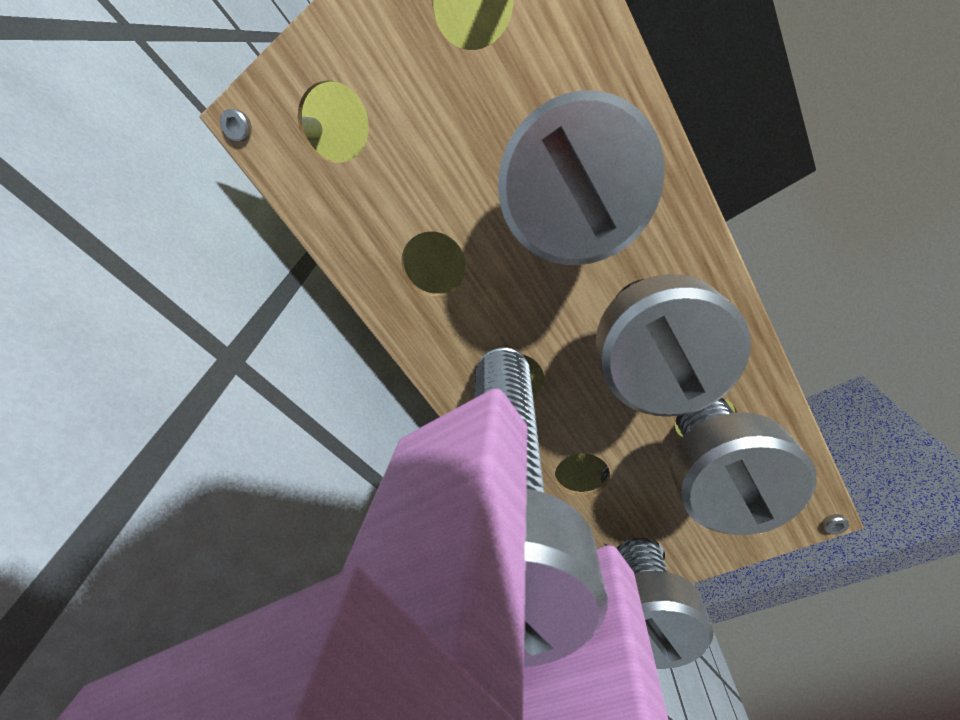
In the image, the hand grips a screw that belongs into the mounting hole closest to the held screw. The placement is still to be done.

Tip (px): [502, 370]
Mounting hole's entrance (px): [514, 380]
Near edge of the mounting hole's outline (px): [517, 353]
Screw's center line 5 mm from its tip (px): [503, 382]
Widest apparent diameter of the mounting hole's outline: 59 px
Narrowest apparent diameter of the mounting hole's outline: 52 px
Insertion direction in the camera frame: [0.10, -0.43, 0.90]
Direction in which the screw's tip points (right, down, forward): [0.03, -0.48, 0.87]
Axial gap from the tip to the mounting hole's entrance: 1.6 mm
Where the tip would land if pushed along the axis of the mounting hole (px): [503, 366]
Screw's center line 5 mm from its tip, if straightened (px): [501, 381]
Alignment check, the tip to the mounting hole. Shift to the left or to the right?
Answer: Right
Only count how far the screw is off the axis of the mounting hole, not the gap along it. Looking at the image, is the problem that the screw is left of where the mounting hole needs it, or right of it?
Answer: It's left of it.
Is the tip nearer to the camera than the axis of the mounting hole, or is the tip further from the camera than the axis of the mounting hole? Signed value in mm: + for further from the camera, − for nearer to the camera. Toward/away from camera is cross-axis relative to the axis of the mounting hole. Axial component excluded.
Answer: -3.0
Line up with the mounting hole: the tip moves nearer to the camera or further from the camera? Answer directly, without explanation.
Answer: Further
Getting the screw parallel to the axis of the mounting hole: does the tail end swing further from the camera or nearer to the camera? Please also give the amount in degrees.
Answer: Nearer, 3 deg
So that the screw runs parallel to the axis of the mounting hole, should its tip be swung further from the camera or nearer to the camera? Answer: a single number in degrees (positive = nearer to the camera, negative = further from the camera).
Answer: -3
